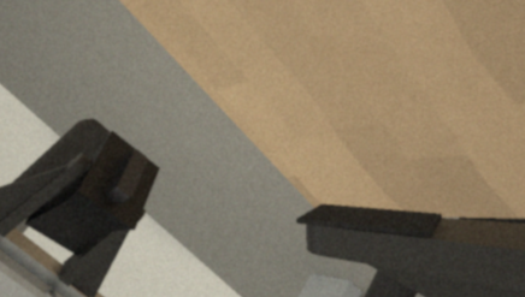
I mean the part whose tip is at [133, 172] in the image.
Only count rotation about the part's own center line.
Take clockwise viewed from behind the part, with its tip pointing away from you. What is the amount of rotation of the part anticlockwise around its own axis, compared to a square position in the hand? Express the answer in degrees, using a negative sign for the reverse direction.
-7
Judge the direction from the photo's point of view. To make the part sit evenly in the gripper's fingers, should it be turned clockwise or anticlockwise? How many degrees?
clockwise, 7 degrees
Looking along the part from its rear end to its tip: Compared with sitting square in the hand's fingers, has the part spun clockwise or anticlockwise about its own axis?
clockwise
